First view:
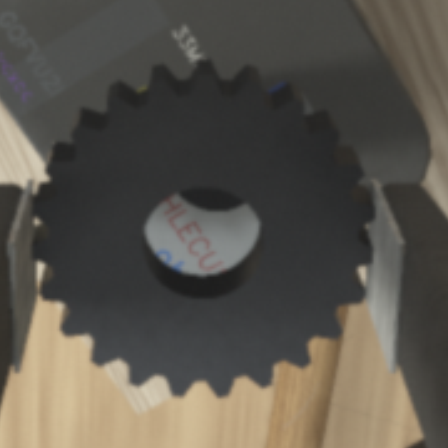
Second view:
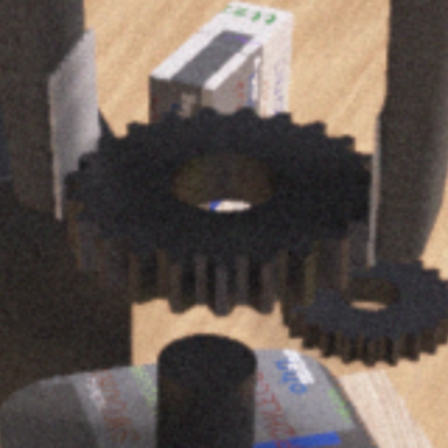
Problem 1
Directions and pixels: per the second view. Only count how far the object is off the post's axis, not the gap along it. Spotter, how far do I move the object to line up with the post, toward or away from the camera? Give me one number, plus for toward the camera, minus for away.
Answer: -1 mm
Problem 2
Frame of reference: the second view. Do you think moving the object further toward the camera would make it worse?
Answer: Yes
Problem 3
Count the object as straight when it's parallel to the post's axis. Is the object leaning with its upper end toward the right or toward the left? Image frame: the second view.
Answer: Its upper end is leaning toward the left.
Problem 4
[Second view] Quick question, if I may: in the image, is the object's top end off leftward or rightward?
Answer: It is off 2° leftward.
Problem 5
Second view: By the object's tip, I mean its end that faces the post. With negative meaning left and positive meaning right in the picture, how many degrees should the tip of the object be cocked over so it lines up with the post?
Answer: -2°
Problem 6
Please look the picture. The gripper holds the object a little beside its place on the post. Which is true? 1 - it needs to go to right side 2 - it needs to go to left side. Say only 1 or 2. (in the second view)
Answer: 2
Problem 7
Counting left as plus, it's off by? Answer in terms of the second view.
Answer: -2 mm
